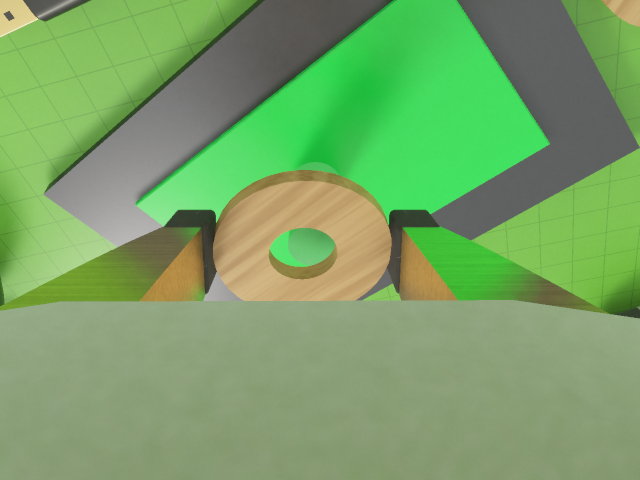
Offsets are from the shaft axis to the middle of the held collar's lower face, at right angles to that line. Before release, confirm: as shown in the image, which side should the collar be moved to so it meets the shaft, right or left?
Right
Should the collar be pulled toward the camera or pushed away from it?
pushed
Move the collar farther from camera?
Yes
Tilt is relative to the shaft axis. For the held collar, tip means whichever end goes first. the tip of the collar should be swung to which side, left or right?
right
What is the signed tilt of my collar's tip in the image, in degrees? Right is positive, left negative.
-3°
